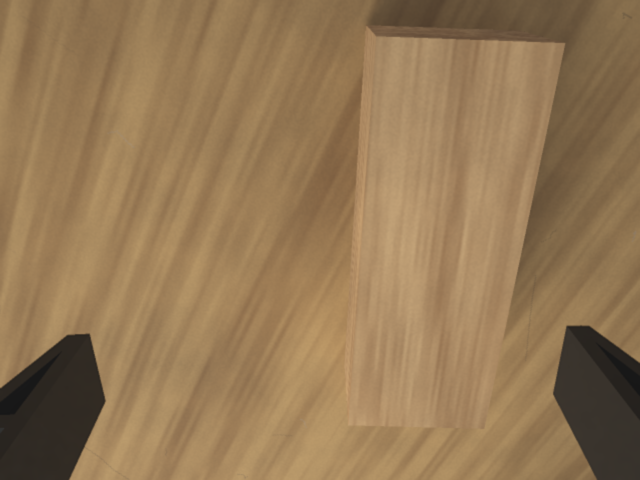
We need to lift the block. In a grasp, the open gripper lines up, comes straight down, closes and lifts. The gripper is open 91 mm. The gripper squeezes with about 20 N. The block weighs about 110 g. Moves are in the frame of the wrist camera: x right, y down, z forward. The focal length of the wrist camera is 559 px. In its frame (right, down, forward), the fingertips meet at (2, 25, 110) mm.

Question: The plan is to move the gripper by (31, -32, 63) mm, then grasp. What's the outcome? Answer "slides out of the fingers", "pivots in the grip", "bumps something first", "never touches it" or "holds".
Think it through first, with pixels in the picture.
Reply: Open fingertips: (276, 218) and (571, 213)
Their height above the table: 13 mm
Way in: clear.
The fingers overlap it by 20 mm from their tips.
Width at the pads: 45 mm
Once gripped, the pads press on it head-on.
Weight: about 110 g
Center of mass: (429, 240), 7 mm horizontally from the middle of where it's gripped
The pads can hold that.
Answer: holds
